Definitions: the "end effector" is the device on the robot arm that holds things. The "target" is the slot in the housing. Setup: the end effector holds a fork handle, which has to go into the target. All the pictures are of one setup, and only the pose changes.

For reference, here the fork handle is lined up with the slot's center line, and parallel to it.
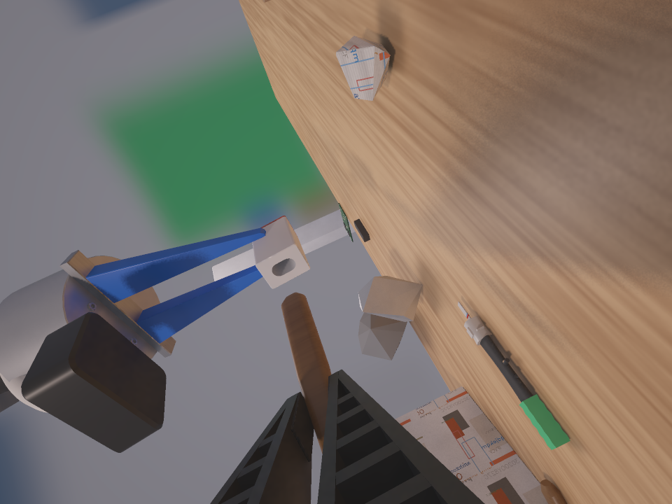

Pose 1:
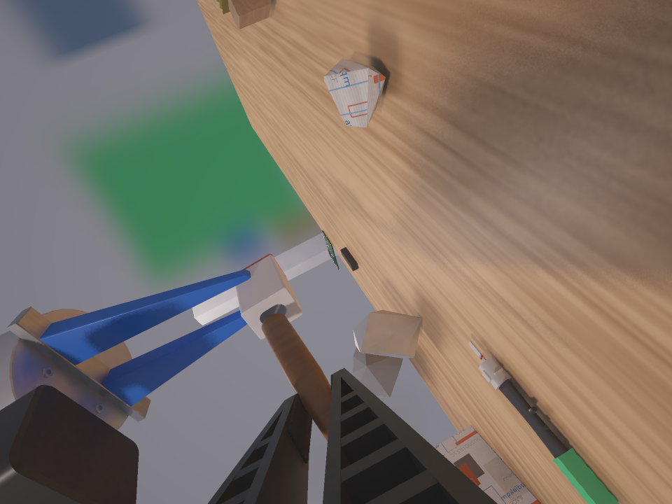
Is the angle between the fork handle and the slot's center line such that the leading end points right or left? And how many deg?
left, 7°
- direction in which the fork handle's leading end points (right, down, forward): [-0.44, -0.30, 0.85]

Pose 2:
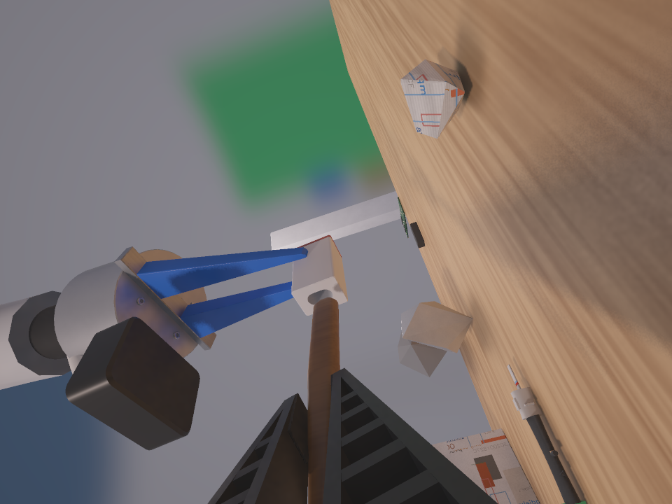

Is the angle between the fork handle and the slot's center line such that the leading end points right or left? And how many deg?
right, 3°
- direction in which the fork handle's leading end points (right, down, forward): [-0.01, -0.42, 0.91]

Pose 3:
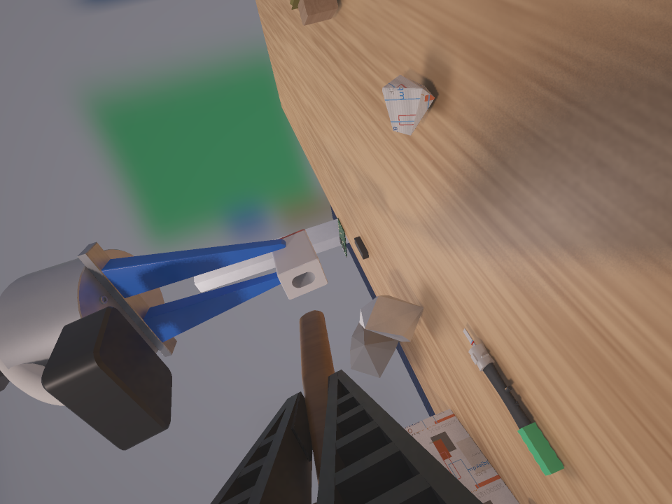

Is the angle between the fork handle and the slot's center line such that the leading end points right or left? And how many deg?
right, 6°
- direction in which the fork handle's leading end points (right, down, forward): [-0.12, -0.31, 0.94]

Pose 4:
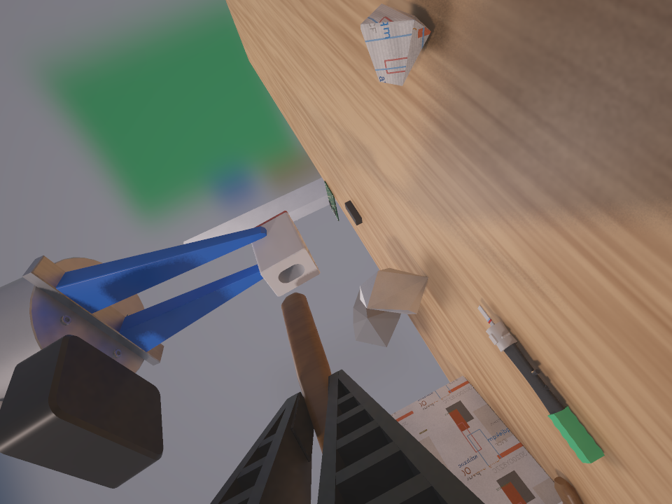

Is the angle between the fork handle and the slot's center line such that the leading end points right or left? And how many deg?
right, 3°
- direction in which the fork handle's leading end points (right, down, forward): [-0.27, -0.48, 0.84]

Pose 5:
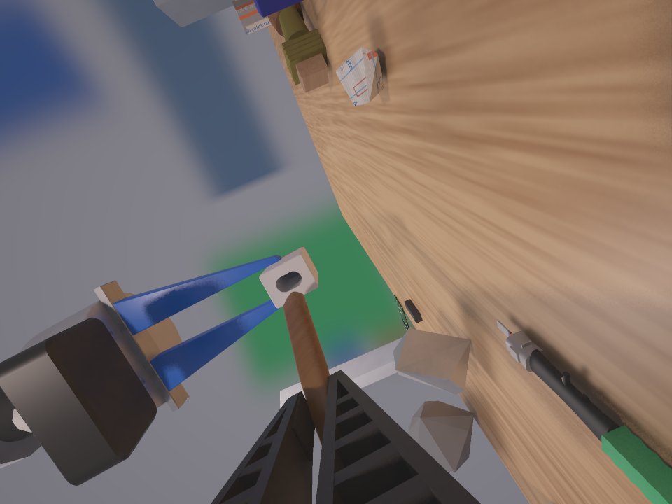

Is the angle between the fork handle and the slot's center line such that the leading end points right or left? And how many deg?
left, 13°
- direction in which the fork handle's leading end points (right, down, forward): [-0.27, -0.48, 0.84]
